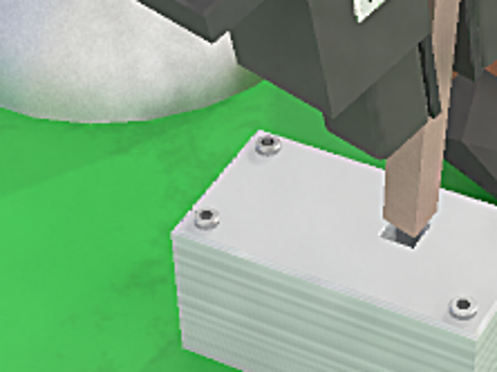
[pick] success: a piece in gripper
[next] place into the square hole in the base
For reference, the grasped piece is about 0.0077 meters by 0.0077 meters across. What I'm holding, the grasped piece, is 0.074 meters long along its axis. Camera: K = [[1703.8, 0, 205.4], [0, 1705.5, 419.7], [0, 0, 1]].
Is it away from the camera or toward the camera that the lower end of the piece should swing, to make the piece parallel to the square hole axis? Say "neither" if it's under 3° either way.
toward

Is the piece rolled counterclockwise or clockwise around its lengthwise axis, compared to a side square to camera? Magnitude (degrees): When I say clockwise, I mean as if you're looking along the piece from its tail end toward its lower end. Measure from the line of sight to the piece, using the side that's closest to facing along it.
clockwise, 32°

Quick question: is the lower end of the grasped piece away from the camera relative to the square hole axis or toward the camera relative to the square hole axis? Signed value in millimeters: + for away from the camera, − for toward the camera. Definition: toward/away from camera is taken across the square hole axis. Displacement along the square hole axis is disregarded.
-9.5

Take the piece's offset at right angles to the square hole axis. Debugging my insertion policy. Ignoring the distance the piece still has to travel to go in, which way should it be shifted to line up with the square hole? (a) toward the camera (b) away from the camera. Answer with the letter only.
b

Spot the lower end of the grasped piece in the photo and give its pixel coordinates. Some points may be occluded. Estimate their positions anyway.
[409, 215]

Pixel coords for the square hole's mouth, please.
[404, 230]

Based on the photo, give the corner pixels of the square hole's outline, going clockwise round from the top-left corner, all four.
[395, 212], [430, 224], [413, 247], [378, 235]

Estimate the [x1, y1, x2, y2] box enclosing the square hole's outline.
[378, 212, 430, 247]

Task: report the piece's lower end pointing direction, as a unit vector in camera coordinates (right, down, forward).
[0.06, 0.44, 0.90]

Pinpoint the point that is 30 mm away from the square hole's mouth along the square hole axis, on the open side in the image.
[408, 114]

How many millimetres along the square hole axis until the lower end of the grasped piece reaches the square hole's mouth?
12.6 mm

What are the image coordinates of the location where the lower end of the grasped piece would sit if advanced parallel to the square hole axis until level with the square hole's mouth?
[408, 261]

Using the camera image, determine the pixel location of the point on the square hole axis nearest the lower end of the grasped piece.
[406, 183]
